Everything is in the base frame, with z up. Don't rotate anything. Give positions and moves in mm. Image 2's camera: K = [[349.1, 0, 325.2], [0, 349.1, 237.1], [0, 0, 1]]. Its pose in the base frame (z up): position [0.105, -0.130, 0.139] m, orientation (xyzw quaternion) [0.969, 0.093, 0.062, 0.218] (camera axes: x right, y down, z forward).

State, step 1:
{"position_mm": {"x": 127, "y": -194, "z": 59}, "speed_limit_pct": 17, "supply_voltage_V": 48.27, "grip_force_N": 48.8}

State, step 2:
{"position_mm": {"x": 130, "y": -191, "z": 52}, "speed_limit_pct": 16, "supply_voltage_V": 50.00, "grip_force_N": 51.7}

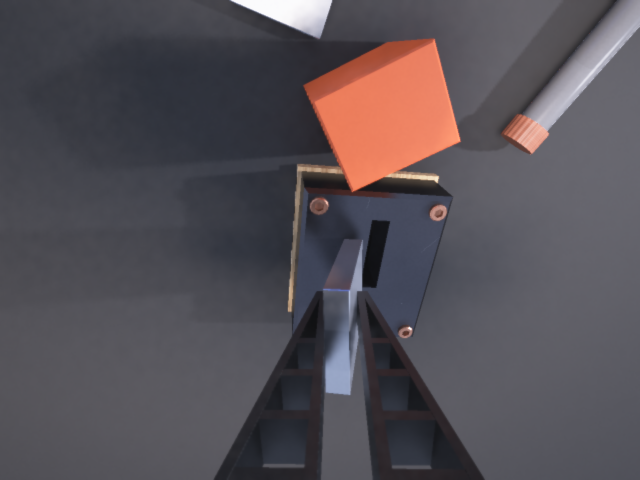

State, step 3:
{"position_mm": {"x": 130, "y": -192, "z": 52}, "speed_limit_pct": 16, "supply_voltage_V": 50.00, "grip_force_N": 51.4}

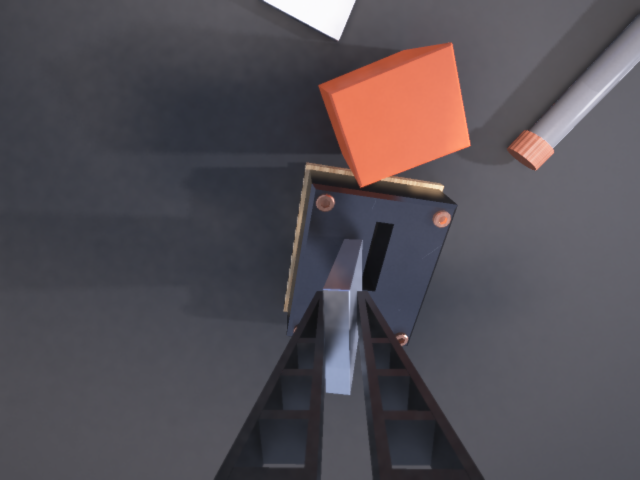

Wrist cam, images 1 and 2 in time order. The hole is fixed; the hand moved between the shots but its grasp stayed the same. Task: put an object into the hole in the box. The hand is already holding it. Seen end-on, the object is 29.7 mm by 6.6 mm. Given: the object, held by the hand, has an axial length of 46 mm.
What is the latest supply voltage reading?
50.00 V

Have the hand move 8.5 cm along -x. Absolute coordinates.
{"x": 45, "y": -192, "z": 52}

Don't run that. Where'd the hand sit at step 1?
{"x": 127, "y": -194, "z": 59}
